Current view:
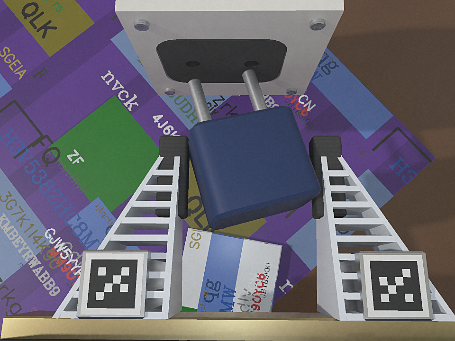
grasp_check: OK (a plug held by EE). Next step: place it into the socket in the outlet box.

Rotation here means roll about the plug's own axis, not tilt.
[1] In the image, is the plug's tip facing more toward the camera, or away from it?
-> Away
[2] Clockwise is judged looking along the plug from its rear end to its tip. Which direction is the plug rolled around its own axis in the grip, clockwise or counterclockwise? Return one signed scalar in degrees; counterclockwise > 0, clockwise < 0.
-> -10
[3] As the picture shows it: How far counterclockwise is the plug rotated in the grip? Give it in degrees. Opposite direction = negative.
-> -10
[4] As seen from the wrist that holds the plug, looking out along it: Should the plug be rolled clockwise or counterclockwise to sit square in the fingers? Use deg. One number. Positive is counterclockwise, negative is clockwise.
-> +10
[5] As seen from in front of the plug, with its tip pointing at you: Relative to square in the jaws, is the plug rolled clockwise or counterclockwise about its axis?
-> Counterclockwise
